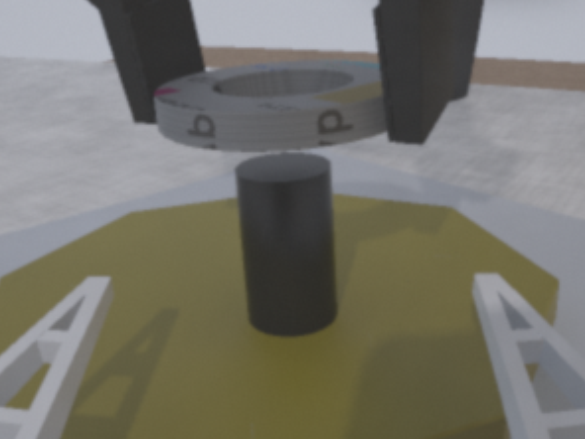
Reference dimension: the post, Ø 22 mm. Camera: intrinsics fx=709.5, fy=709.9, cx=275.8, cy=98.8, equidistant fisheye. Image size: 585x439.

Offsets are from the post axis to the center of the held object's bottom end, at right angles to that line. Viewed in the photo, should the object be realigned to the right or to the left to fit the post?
Left
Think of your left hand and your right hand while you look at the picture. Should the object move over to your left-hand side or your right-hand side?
It should move over to the left-hand side.
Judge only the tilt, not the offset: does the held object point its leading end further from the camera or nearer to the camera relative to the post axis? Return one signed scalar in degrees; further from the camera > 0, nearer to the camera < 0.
0
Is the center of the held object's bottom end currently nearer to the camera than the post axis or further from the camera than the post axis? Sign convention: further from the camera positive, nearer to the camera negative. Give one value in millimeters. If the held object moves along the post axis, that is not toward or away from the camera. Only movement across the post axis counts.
0.1
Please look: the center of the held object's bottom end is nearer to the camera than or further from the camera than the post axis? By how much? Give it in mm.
further, 0.1 mm
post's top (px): (282, 166)
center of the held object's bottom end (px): (284, 115)
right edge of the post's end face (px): (331, 162)
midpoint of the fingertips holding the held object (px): (286, 109)
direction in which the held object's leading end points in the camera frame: [0.07, 0.98, 0.21]
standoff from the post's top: 11.7 mm
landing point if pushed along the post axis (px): (288, 165)
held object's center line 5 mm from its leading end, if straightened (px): (283, 93)
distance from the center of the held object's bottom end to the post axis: 1.2 mm
